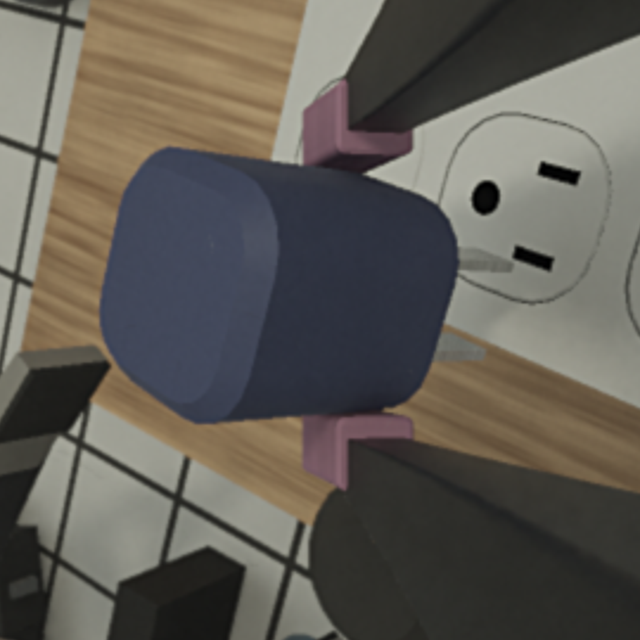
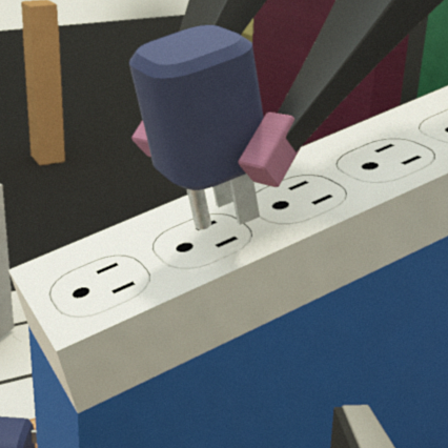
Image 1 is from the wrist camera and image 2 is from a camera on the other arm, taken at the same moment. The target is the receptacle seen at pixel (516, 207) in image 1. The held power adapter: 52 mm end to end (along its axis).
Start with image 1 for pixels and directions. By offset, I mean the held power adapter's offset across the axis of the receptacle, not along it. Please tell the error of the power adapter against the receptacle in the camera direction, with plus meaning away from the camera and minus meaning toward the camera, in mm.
+0.6 mm
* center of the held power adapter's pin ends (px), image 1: (454, 291)
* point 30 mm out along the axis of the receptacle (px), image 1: (384, 190)
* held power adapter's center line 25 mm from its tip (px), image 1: (333, 287)
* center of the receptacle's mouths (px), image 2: (201, 239)
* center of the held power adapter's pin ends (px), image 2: (221, 218)
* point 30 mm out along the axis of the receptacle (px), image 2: (182, 151)
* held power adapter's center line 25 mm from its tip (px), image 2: (206, 139)
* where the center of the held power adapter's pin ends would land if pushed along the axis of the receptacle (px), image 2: (228, 254)
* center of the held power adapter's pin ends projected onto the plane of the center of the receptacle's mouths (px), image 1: (504, 293)
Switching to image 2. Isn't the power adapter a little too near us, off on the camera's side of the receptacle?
Yes
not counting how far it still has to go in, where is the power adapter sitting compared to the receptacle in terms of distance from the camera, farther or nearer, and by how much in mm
nearer, 10.9 mm
